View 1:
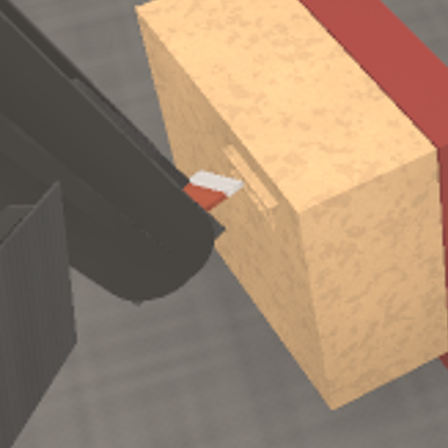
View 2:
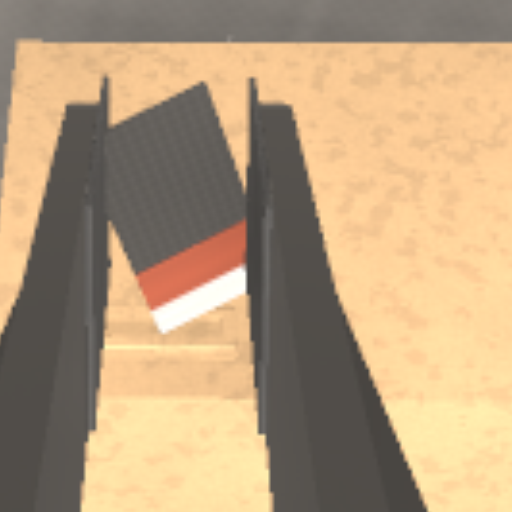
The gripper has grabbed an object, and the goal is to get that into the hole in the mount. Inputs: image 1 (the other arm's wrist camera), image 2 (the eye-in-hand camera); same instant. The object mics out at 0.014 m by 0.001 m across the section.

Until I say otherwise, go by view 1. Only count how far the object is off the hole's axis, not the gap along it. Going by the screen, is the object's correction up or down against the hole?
The correction is down on the screen.
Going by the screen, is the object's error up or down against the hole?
The error is up on the screen.
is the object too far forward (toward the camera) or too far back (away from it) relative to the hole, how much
too far back, 6.4 mm
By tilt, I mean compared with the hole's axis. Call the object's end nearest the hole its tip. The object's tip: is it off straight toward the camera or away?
Away, by 11°.
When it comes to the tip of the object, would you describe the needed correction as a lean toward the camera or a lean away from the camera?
Toward
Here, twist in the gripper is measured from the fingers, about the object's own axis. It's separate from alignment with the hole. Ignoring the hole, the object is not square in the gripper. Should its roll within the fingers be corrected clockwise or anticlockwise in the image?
Clockwise
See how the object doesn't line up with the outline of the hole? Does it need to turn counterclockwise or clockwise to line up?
clockwise
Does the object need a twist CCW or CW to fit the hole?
It needs a 22° twist CW.
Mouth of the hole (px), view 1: [247, 189]
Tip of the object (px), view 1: [221, 177]
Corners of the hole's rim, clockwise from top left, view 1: [228, 162], [265, 210], [266, 218], [230, 170]
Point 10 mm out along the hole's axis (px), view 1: [198, 211]
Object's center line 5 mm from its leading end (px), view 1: [201, 192]
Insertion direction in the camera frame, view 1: [0.85, -0.42, 0.31]
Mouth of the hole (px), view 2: [150, 325]
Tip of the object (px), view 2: [217, 302]
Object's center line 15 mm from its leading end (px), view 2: [180, 211]
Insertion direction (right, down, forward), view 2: [0.02, 0.69, 0.72]
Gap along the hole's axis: 0.20 cm
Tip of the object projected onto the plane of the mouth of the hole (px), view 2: [216, 314]
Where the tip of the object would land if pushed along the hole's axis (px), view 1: [231, 173]
